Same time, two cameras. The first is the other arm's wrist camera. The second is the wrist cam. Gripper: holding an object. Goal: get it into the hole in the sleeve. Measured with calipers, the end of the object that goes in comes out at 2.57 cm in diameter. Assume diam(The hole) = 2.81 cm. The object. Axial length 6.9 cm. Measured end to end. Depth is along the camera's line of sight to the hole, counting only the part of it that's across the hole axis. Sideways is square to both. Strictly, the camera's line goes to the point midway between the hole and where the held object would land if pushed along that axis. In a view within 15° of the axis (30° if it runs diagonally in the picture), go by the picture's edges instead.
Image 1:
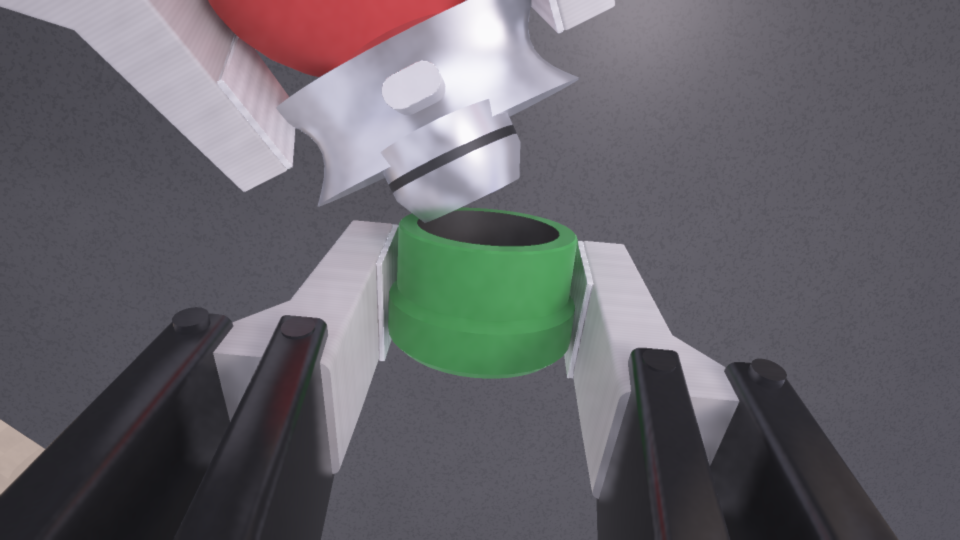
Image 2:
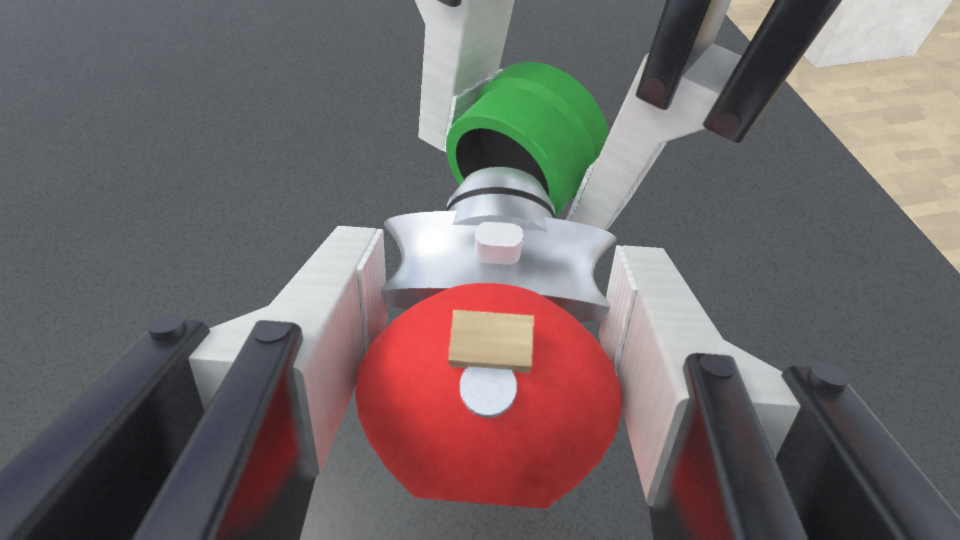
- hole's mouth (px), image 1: (488, 226)
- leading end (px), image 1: (471, 200)
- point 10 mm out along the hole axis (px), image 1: (492, 175)
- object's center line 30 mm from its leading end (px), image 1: (400, 49)
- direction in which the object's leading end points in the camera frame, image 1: [0.43, 0.89, 0.16]
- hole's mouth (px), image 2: (500, 176)
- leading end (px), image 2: (502, 191)
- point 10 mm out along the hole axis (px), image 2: (478, 201)
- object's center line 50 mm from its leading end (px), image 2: (487, 398)
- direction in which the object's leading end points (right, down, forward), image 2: [0.08, -0.90, 0.42]
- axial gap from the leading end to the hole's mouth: 5.2 mm
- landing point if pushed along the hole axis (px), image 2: (513, 179)
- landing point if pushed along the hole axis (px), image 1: (469, 226)

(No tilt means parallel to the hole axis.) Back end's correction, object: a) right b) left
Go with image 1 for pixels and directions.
a

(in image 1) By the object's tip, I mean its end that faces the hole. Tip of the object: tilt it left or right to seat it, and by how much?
Left by 30°

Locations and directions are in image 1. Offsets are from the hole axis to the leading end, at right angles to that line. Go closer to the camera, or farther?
Farther.

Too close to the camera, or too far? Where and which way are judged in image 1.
Too close.

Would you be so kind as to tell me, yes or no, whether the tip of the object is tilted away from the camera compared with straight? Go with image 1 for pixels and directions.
No

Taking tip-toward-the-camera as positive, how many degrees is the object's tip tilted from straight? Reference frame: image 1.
8 degrees
